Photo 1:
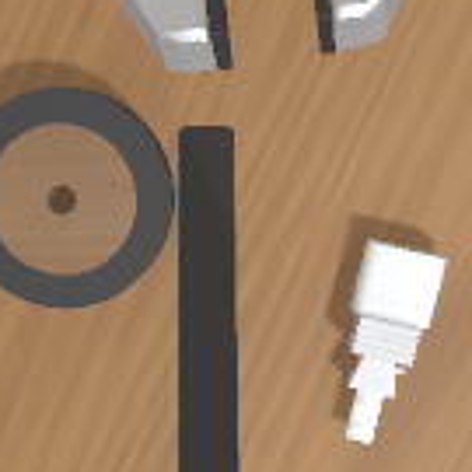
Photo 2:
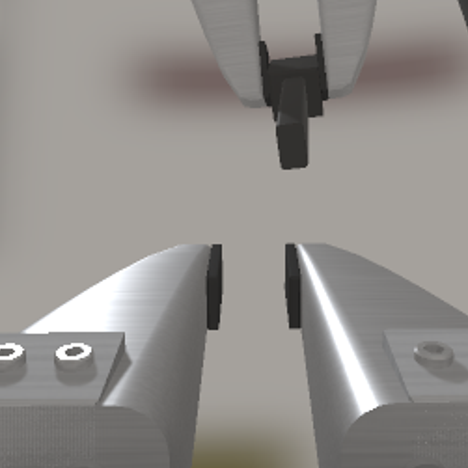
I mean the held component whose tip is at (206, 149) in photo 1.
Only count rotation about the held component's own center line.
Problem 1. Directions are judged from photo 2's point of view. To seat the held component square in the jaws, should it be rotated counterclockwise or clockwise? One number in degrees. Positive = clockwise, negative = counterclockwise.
0.0
